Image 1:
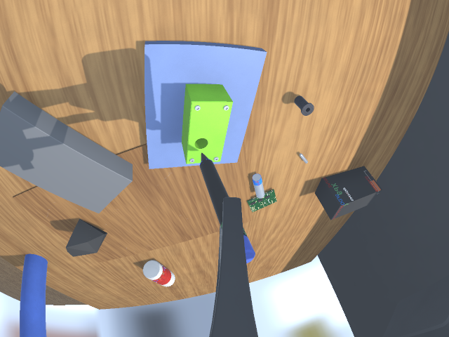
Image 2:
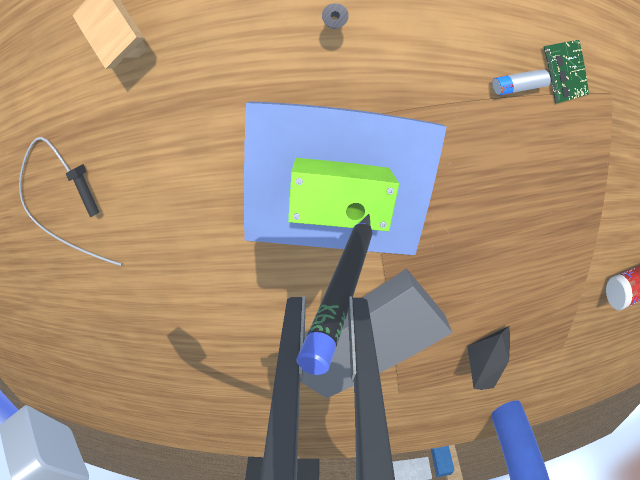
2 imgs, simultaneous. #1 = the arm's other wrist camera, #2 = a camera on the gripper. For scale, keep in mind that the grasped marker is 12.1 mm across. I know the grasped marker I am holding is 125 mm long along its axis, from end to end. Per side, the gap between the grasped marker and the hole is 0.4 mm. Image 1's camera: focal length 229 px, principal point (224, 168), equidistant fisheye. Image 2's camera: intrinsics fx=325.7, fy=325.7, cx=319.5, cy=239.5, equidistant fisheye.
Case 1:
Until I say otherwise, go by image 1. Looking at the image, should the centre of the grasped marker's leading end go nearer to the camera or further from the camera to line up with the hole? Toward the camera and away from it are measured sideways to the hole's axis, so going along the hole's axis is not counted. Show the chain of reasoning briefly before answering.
Image 1: leading end at (201, 153), hole at (201, 143)
Image 2: leading end at (368, 214), hole at (355, 211)
Let g be the gap along the axis, d the offset away from image 1's camera, and s the offset to the right in image 1
s ≈ -2.1 mm
In image 1 it looks 8.8 mm out along the axis: 0.66 g + 0.75 d + 0.01 s = 8.8
In image 2 it looks 8.1 mm across the axis (right is positive): 1.0 d + 0.02 s = 8.1
Solving: g = 4.1 mm, d = 8.1 mm
=> Nearer

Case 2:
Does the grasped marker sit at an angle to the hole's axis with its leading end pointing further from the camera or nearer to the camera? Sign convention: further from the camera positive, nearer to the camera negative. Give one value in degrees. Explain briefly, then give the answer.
Leading end at (201, 153)
50 mm back along its center line: (213, 181)
If it were straight, that would be at (214, 194)
The difference has a component of 10.6 px nearer to the camera
At about 0.78 px/mm, that's 10.6 / 0.78 = 13.6 mm
Its rear end leans asin(13.6 / 50) = 16° that way, so its leading end points further from the camera
=> 16
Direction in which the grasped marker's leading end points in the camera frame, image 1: [-0.26, -0.49, 0.83]
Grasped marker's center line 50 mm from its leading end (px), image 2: (354, 255)
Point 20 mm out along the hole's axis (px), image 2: (358, 225)
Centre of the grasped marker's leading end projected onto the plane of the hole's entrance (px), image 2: (368, 212)
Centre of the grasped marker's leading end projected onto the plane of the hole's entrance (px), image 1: (201, 150)

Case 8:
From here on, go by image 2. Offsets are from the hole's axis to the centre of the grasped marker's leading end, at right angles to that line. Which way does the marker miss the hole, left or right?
right

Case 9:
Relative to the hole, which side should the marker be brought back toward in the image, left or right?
Left
